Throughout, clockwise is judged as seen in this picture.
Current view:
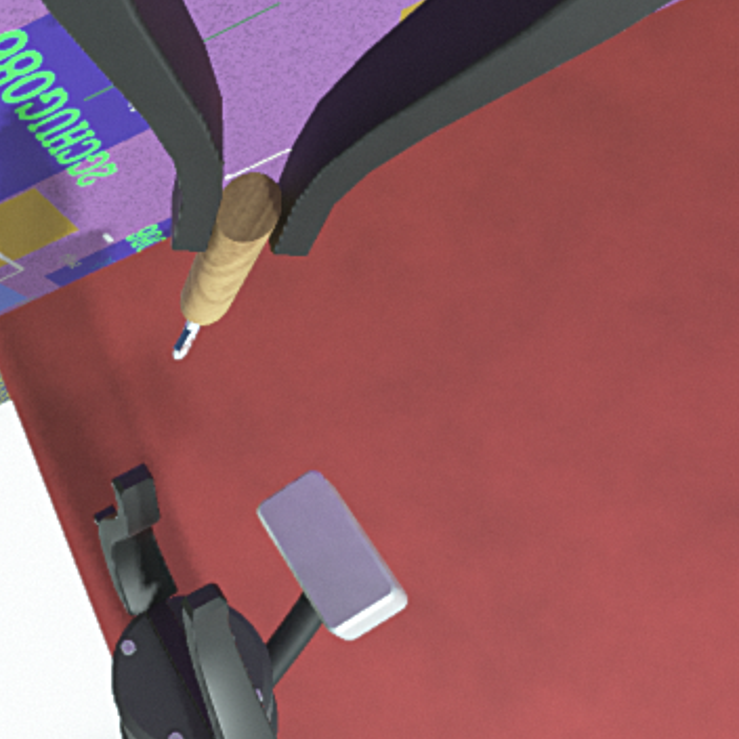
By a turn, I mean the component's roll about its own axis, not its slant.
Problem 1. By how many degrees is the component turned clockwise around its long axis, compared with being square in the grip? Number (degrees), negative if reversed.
29
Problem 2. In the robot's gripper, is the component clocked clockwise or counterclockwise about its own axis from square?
clockwise
